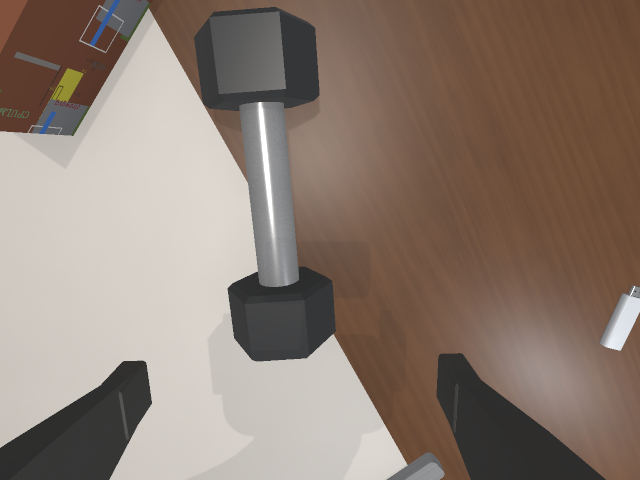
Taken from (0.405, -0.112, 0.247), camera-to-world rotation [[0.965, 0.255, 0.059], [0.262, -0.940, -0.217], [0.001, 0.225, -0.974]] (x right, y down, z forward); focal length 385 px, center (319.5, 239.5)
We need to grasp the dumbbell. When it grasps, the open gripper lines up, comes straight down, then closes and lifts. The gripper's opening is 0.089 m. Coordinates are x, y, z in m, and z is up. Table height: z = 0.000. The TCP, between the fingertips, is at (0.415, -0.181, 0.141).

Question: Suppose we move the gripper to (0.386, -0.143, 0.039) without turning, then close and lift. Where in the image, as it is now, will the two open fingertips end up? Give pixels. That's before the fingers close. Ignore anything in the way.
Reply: (187, 199) and (352, 195)

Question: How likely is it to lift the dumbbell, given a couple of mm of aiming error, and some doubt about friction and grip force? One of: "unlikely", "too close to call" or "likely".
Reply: unlikely

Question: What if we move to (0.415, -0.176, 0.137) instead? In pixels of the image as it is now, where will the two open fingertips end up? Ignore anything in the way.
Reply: (157, 362) and (438, 356)

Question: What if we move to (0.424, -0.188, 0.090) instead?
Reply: (215, 333) and (415, 328)

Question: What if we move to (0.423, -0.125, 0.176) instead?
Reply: (159, 247) and (629, 236)
